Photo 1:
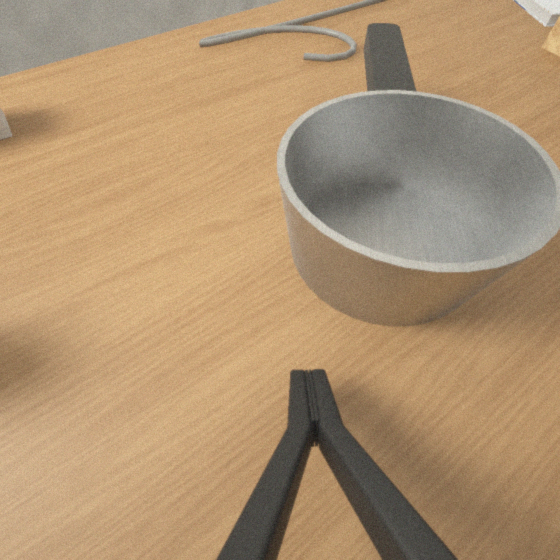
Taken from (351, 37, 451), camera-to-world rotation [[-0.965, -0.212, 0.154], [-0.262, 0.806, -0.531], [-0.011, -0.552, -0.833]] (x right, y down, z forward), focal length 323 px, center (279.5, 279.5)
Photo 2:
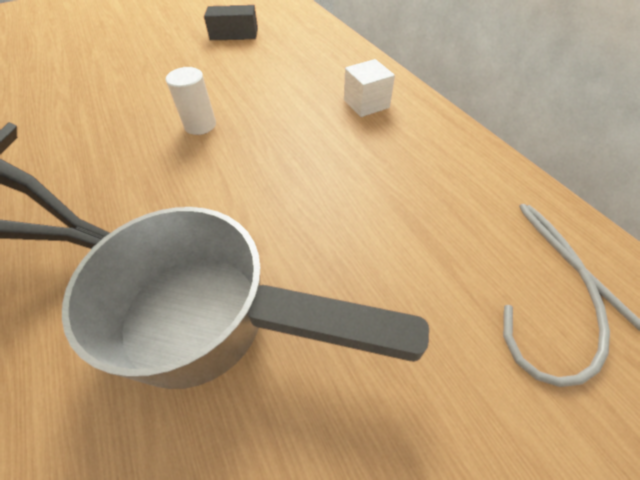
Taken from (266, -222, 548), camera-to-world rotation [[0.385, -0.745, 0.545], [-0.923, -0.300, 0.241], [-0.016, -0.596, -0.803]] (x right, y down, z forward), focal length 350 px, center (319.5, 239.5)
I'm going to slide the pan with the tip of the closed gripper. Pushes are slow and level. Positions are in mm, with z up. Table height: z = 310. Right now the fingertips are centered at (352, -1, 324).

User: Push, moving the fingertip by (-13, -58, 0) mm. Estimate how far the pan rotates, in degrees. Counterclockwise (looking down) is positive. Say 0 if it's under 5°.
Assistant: 0

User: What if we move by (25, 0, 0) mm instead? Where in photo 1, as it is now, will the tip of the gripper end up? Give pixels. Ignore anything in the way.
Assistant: (248, 365)

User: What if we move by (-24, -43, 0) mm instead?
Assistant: (380, 302)

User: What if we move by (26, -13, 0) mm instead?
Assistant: (254, 336)

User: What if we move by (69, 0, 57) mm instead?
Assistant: (77, 257)

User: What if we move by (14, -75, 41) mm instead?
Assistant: (320, 167)
